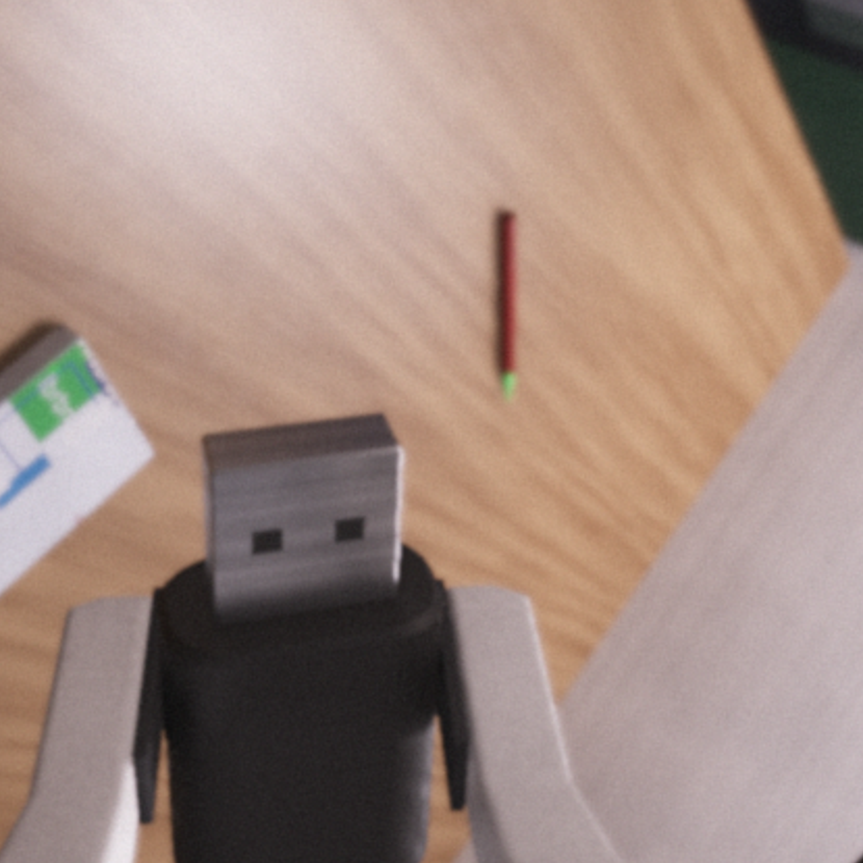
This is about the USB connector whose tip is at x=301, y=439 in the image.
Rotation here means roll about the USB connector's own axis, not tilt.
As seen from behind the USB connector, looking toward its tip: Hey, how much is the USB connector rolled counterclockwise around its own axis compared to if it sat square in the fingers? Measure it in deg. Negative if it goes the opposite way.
-11
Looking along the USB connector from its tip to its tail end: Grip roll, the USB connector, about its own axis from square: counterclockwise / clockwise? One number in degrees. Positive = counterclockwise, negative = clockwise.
11
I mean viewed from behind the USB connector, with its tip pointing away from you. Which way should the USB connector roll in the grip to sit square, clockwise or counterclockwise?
Counterclockwise
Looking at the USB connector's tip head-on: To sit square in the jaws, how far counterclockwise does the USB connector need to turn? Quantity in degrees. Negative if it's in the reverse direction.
-11
